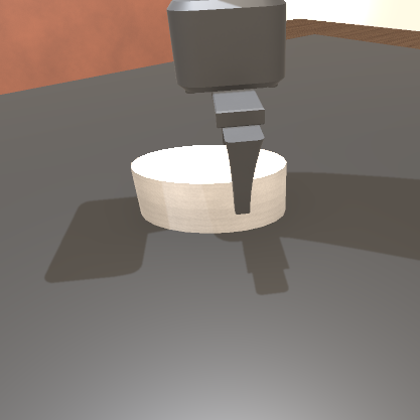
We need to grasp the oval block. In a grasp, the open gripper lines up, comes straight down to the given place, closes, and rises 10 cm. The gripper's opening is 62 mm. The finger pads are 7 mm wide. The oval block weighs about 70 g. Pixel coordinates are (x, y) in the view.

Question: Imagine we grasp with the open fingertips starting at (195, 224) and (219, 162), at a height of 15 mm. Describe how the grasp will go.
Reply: It's held firmly, and lifts cleanly.
